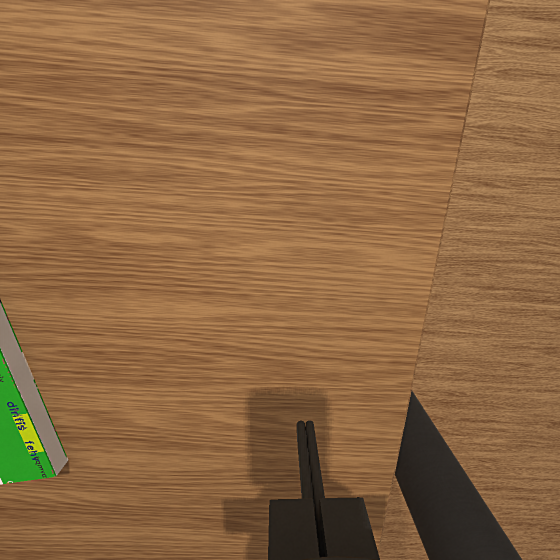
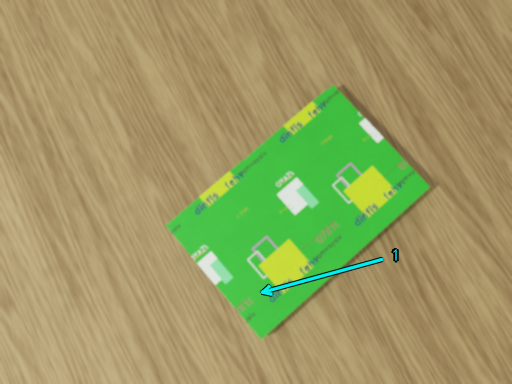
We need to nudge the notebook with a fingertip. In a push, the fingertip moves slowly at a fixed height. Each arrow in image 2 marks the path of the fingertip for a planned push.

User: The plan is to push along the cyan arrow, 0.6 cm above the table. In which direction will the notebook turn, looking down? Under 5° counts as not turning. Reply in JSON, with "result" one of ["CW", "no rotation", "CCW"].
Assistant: {"result": "CW"}
